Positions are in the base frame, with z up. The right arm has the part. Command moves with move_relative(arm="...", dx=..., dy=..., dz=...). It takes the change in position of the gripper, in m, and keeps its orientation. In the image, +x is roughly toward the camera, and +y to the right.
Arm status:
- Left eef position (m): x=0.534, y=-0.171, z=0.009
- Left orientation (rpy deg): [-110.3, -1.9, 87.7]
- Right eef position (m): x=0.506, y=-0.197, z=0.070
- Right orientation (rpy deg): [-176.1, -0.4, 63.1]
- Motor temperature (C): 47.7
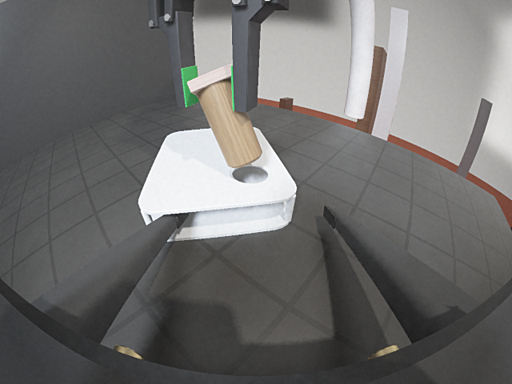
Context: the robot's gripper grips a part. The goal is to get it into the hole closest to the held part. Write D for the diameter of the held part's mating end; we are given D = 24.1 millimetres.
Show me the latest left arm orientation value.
[-110.3, -1.9, 87.7]
